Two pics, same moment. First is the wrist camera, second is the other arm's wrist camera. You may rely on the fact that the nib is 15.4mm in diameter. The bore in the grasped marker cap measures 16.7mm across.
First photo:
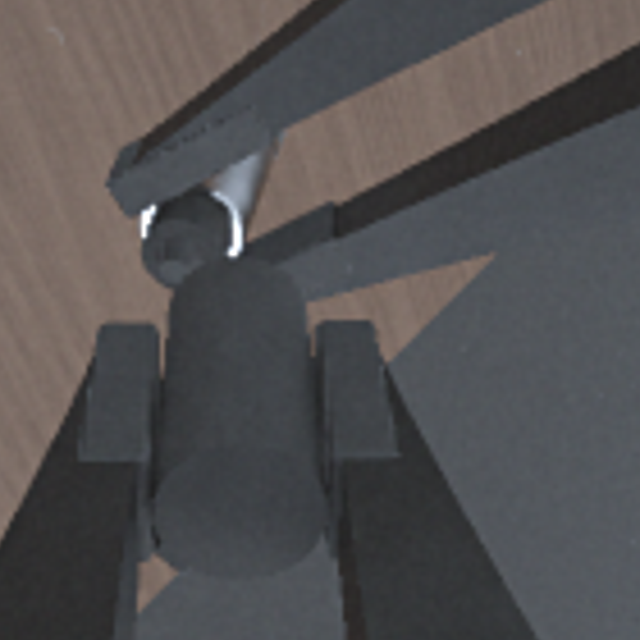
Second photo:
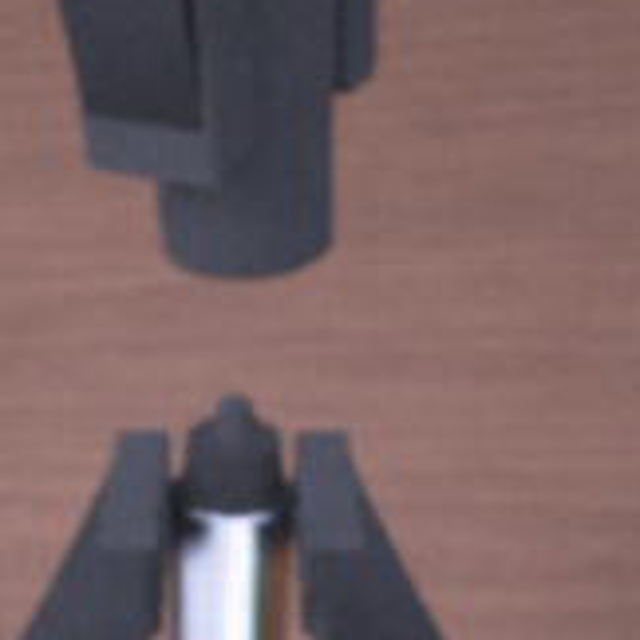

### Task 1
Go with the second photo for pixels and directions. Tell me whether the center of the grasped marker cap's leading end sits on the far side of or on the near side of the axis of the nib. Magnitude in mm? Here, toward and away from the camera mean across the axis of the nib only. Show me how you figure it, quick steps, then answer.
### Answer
The second photo: leading end at (247, 241), nib at (235, 400)
The first photo: leading end at (237, 316), nib at (173, 272)
Let g be the gap along the axis, d the offset away from the second photo's camera, and s the offset to the right in the second photo
s ≈ 1.0 mm
In the second photo it looks 18.1 mm out along the axis: 0.91 g + 0.41 d = 18.1
In the first photo it looks 10.8 mm across the axis (right is positive): -0.61 d - 0.79 s = 10.8
Solving: g = 28.5 mm, d = -19.0 mm
So: Near side, 19.0 mm

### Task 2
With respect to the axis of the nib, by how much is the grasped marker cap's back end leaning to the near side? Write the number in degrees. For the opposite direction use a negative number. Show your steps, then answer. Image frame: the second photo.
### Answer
If it were straight, the grasped marker cap would be seen about 74° from end-on
It's seen about 65° from end-on
Its back end leans 74 - 65 = 9° to the near side, so its leading end points to the far side
So: 9
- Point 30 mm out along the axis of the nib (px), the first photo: (128, 372)
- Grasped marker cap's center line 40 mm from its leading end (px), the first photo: (240, 496)
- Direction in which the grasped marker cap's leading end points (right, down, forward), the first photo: [-0.02, -0.54, 0.84]
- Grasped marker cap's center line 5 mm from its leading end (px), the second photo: (245, 199)
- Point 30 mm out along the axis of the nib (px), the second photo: (241, 186)
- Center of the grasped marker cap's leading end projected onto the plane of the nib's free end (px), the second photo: (240, 462)
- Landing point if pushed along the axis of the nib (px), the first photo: (268, 224)

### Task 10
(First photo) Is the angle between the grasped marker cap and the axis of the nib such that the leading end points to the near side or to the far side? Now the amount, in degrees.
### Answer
Far side, 4°
